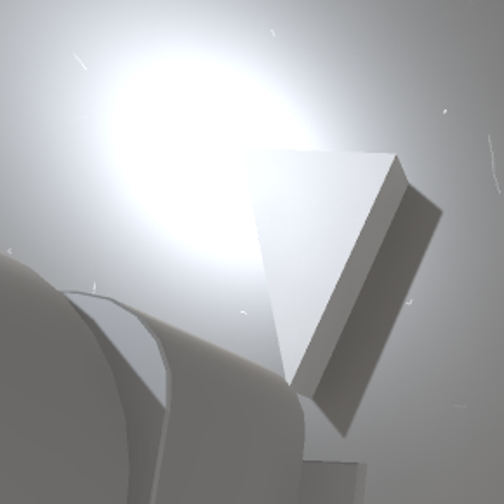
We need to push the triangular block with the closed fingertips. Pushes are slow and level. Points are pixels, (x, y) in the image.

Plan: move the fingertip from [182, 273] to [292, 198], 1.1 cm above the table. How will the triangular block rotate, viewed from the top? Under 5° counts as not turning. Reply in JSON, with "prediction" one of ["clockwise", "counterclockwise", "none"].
{"prediction": "clockwise"}
